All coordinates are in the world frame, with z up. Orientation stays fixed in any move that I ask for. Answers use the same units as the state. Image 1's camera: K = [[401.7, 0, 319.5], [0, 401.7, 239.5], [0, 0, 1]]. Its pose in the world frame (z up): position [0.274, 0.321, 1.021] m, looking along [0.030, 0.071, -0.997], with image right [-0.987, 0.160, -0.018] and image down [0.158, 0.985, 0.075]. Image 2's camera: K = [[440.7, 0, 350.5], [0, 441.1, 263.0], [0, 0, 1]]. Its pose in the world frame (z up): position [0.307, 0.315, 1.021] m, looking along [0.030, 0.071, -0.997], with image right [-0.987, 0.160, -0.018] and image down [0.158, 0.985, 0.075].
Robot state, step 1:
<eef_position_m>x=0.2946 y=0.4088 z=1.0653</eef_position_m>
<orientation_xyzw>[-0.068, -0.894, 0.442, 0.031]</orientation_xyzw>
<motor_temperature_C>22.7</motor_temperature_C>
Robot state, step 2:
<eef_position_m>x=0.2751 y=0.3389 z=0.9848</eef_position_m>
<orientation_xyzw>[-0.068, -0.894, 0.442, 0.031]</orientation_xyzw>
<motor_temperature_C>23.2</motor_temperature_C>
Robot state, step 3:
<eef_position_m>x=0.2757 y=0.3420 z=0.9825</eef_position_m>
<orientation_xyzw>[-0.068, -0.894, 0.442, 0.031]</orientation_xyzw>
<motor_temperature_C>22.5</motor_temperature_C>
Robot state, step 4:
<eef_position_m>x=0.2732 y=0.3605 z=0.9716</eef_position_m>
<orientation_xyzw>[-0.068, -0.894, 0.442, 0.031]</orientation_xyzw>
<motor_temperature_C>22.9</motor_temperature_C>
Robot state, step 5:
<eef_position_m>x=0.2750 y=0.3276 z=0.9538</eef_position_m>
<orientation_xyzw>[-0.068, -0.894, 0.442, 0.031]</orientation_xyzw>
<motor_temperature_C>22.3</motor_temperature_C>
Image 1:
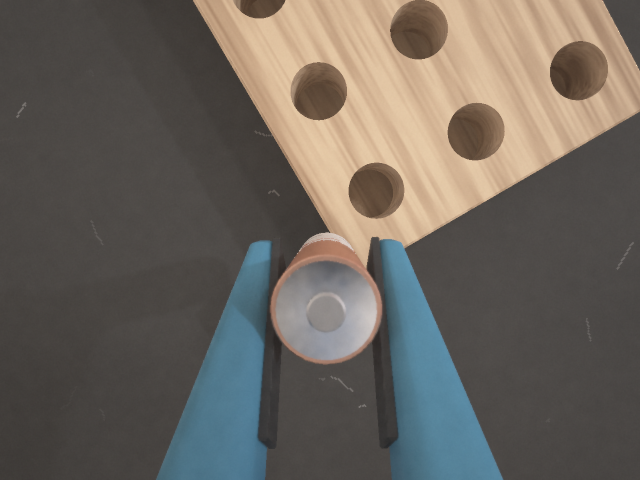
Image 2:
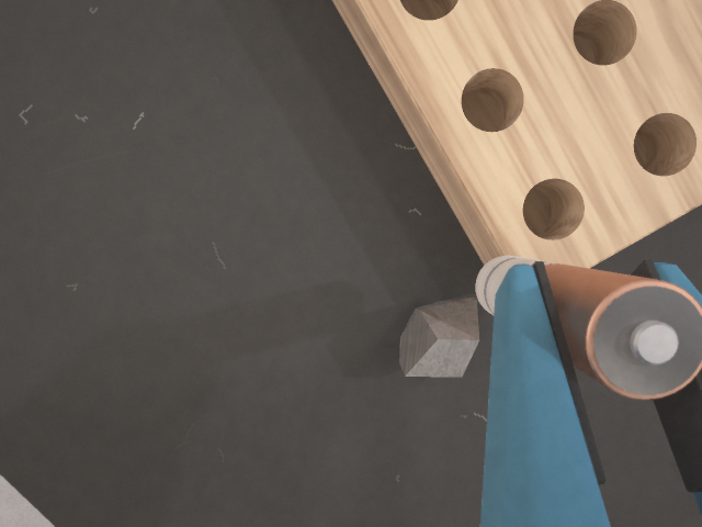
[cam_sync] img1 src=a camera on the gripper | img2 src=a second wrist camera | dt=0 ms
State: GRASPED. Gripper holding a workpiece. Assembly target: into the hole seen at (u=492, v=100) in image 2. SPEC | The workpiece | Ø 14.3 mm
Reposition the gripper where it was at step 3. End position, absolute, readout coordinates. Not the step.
x=0.2757 y=0.3420 z=0.9825
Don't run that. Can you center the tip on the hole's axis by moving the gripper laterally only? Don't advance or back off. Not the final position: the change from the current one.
x=-0.0048 y=-0.0433 z=0.0000
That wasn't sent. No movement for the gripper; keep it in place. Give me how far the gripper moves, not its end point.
x=0.0000 y=0.0000 z=0.0000
